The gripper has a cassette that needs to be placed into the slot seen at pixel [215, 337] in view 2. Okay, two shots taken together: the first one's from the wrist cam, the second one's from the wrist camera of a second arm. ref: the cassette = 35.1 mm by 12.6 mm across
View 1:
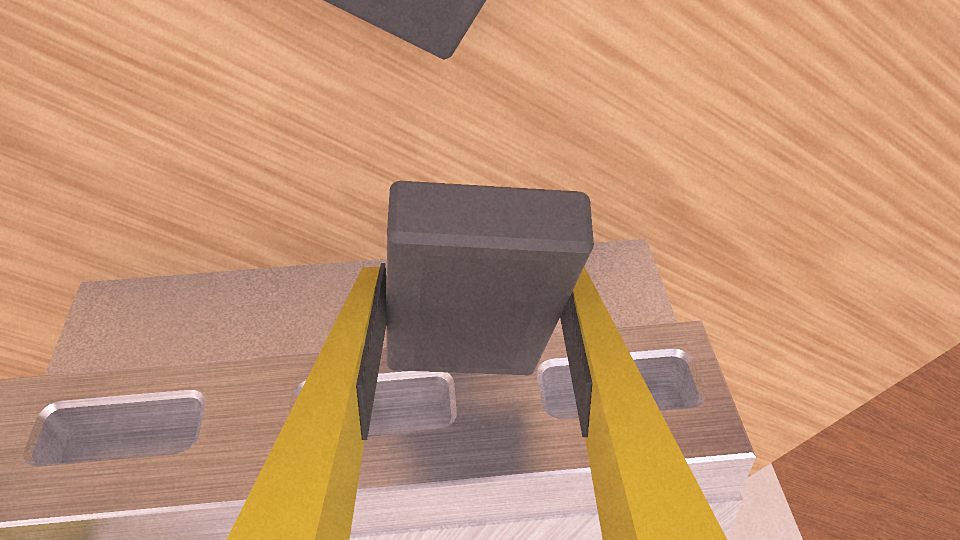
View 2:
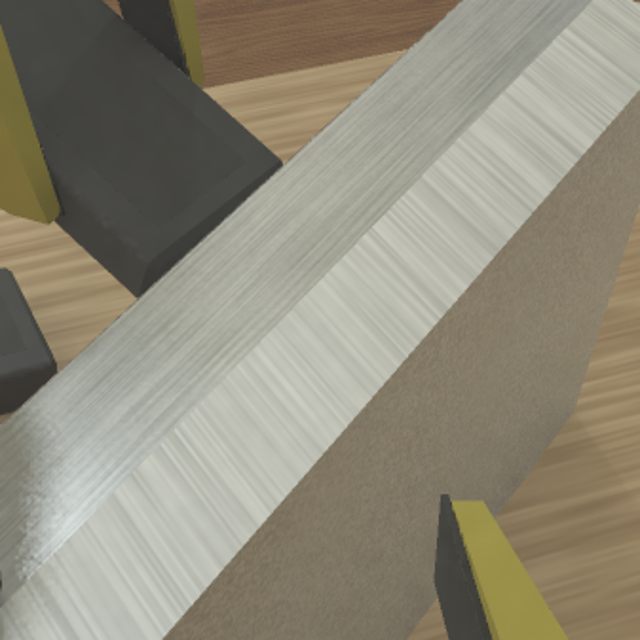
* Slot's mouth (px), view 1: (372, 404)
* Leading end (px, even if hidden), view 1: (461, 350)
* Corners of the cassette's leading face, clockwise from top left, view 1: (394, 328), (526, 334), (528, 371), (392, 366)
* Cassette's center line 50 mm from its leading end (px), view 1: (484, 246)
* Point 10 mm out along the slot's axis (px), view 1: (368, 379)
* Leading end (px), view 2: (217, 234)
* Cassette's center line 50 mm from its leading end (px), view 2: (17, 52)
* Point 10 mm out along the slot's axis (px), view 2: (165, 311)
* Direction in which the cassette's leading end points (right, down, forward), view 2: [0.72, 0.68, -0.14]
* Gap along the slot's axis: 16 mm
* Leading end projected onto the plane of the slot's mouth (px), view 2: (291, 270)
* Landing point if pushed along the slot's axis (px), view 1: (463, 389)

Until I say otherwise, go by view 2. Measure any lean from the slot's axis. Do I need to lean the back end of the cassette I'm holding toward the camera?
No.

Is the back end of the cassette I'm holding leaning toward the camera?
Yes.

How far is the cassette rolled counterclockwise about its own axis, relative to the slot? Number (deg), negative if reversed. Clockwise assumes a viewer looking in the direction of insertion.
-4

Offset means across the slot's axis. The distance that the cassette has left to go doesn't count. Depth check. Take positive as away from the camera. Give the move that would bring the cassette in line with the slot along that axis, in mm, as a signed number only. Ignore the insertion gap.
-17

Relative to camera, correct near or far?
Near

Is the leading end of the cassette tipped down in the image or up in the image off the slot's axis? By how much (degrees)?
Down, 16°

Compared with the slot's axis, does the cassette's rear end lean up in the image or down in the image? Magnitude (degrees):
Up, 16°

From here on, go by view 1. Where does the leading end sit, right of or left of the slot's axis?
Right

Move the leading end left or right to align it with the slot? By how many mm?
Left, 23 mm
